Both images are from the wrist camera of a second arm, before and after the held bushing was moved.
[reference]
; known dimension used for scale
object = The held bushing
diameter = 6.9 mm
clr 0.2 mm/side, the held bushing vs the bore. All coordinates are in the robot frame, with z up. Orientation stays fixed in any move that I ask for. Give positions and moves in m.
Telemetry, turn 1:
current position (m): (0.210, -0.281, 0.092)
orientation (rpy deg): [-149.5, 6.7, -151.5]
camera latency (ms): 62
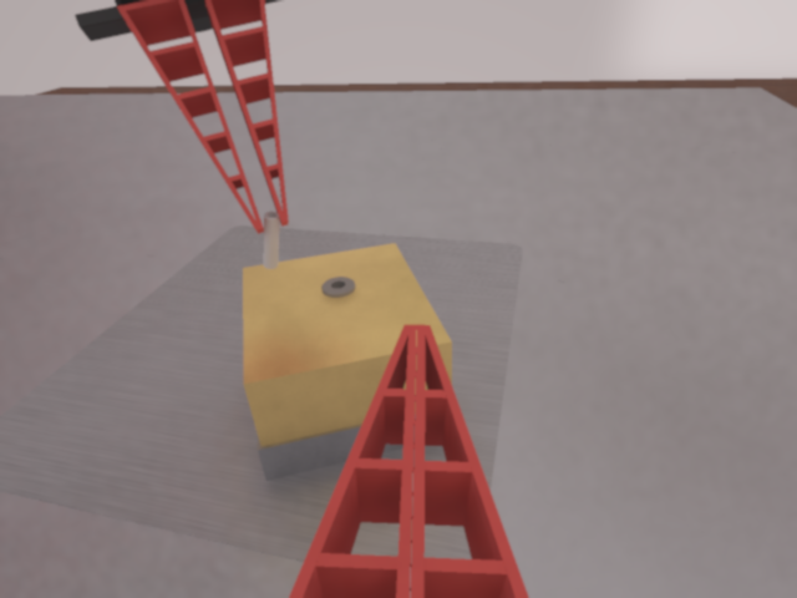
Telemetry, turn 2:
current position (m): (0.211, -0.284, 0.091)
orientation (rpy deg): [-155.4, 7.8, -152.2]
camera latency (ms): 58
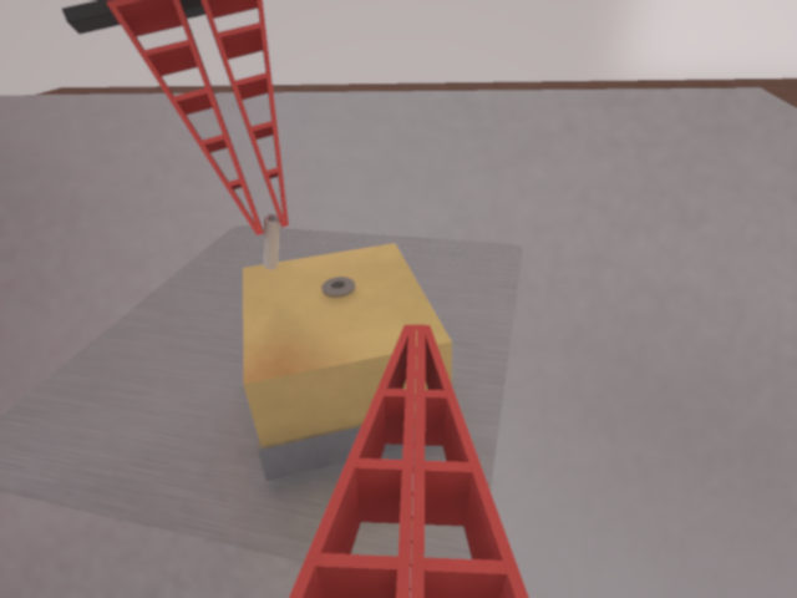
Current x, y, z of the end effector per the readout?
(0.211, -0.284, 0.091)
